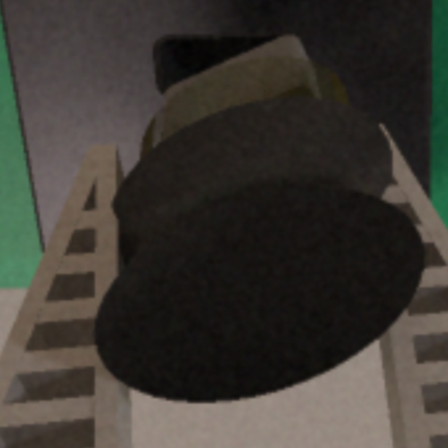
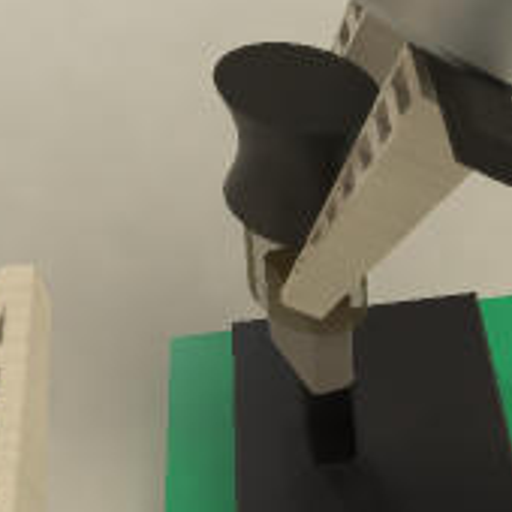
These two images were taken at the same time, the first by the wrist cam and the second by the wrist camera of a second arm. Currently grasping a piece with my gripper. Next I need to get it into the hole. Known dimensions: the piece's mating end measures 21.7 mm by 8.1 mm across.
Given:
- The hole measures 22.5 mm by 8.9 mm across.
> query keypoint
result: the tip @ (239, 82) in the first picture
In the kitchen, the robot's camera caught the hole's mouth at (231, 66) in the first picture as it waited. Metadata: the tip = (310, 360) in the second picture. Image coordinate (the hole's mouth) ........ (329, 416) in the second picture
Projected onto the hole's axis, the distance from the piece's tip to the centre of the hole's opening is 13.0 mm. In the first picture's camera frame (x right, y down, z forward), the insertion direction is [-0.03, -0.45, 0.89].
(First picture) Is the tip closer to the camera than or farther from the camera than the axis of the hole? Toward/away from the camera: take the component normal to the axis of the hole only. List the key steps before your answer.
The first picture: tip at (239, 82), hole at (231, 66)
The second picture: tip at (310, 360), hole at (329, 416)
Let g be the gap along the axis, d the offset away from the first picture's camera, and s the offset to the right in the first picture
s ≈ 1.8 mm
In the first picture it looks 2.0 mm out along the axis: 0.34 g + 0.94 d - 0.01 s = 2.0
In the second picture it looks 10.9 mm out along the axis: 0.7 g - 0.23 d + 0.67 s = 10.9
Solving: g = 13.0 mm, d = -2.6 mm
Answer: closer

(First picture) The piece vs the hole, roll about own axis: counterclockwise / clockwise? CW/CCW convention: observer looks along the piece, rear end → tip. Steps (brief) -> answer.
Across its tip, its midline runs from (176, 110) to (303, 54)
Matched to the hole, that would run from (169, 87) to (309, 77)
So it's rolled about 22° counterclockwise
Answer: counterclockwise

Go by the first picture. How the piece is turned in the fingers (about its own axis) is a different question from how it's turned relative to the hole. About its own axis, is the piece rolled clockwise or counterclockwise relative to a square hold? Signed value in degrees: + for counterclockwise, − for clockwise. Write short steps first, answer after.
Across its tip, its midline runs from (176, 110) to (303, 54)
Square in the fingers, that would run from (169, 87) to (309, 77)
So it's rolled about 22° counterclockwise
Answer: +22

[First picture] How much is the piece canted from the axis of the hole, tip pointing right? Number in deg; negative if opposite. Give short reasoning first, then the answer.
Tip at (239, 82)
50 mm back along its center line: (257, 272)
If it were straight, that would be at (205, 242)
The difference has a component of 58.5 px right
At about 9.35 px/mm, that's 58.5 / 9.35 = 6.3 mm
Its rear end leans asin(6.3 / 50) = 7° that way, so its tip points left
Answer: -7

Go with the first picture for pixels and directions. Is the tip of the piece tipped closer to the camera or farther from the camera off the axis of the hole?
closer

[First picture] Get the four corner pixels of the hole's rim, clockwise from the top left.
(157, 41), (301, 37), (303, 90), (163, 94)

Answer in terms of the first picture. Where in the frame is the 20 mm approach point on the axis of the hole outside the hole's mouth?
(220, 112)

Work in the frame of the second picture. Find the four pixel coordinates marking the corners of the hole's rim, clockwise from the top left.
(303, 379), (348, 373), (358, 456), (309, 463)

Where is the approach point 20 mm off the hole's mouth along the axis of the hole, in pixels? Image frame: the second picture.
(317, 339)

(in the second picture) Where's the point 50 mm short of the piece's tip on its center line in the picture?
(298, 114)

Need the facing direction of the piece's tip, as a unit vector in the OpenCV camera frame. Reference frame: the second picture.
[-0.05, 0.81, 0.58]

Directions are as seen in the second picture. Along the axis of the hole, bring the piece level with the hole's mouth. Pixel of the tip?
(318, 409)

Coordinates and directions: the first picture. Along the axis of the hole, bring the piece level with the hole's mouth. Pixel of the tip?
(245, 54)
